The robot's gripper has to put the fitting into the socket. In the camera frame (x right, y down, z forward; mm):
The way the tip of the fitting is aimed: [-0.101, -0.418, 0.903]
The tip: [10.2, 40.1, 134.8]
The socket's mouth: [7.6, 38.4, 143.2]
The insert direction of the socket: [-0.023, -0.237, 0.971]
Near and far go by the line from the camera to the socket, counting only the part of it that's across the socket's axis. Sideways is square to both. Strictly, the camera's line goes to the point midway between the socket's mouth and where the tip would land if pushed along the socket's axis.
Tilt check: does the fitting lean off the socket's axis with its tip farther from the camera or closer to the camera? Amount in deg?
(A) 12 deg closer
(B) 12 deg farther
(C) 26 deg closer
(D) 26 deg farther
A
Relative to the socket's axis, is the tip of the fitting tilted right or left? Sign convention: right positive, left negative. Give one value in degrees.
-3
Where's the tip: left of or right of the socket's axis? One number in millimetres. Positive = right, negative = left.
+2.5
